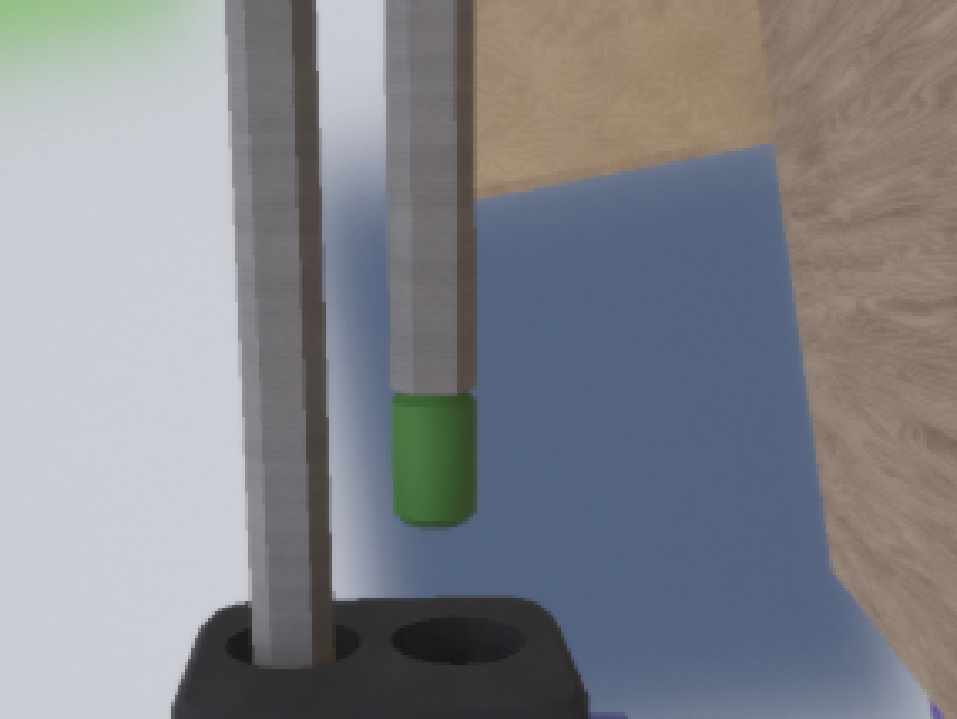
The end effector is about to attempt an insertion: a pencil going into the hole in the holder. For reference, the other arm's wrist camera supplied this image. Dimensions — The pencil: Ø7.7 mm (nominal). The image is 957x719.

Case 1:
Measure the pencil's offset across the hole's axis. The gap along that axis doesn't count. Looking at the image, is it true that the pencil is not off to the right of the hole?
Yes
